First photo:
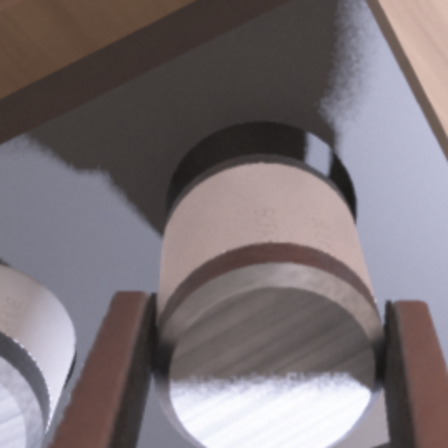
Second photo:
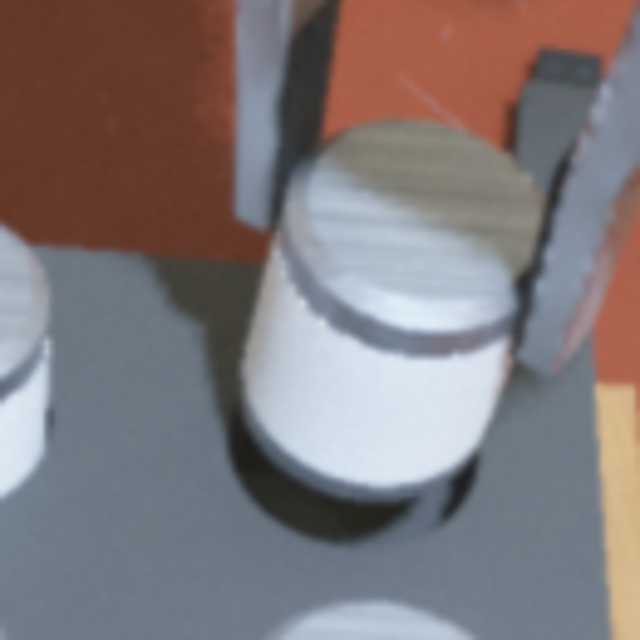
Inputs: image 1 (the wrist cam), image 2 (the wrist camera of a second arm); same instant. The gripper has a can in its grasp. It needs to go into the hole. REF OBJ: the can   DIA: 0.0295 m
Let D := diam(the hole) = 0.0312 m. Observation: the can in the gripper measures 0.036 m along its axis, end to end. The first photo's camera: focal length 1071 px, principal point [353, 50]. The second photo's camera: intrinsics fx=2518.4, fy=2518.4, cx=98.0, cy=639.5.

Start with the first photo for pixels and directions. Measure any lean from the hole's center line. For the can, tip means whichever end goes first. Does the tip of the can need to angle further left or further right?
Further right
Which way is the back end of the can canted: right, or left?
It's canted right.
